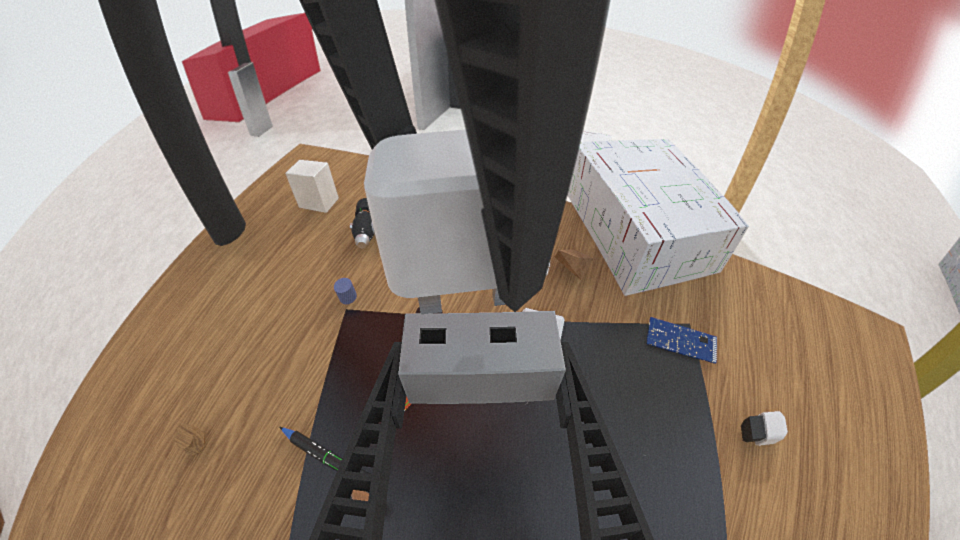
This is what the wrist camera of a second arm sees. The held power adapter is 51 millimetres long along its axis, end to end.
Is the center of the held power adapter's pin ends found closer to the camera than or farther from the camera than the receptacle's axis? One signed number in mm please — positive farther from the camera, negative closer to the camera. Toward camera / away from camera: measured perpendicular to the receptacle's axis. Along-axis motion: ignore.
5

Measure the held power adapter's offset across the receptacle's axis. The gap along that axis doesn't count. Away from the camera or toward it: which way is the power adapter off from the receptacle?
away

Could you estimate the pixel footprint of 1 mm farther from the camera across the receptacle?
2.6

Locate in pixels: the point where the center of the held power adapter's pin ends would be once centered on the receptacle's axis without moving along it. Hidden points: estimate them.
(467, 317)

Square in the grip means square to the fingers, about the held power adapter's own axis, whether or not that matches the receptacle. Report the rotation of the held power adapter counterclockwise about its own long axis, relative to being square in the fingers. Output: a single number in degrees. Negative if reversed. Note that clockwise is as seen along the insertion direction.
-32

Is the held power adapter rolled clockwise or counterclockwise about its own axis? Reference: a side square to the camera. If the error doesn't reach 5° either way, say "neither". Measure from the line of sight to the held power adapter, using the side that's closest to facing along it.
counterclockwise

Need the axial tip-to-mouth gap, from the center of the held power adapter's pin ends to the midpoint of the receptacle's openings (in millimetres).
9 mm

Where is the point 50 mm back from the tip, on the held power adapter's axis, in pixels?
(463, 155)

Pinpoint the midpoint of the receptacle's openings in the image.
(467, 335)

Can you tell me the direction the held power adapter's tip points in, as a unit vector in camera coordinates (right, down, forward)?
[0.00, 0.69, 0.72]

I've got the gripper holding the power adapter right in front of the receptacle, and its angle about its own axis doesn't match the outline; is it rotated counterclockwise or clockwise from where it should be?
It's rotated 7° counterclockwise from where it should be.
